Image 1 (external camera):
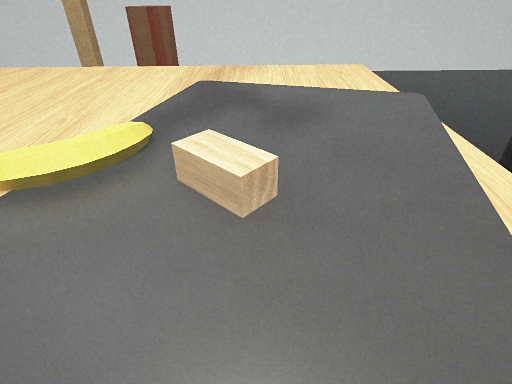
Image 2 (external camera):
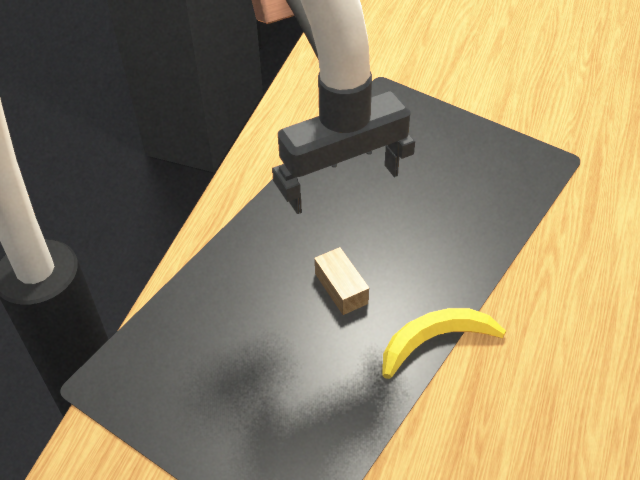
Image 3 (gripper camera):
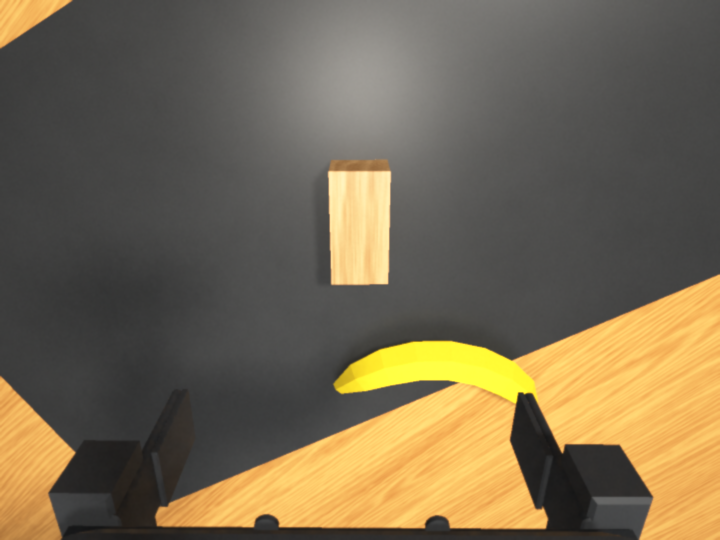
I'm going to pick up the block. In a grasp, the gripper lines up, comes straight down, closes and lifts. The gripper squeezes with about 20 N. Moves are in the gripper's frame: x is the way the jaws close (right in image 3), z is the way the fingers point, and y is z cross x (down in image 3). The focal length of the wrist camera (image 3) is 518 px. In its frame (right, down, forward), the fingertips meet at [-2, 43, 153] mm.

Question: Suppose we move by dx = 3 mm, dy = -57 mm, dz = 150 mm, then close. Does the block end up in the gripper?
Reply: No.

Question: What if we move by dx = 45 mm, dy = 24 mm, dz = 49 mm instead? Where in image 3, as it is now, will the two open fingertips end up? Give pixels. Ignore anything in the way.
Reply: [347, 381] and [582, 383]

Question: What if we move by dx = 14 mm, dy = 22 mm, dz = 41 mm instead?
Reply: [266, 388] and [512, 391]
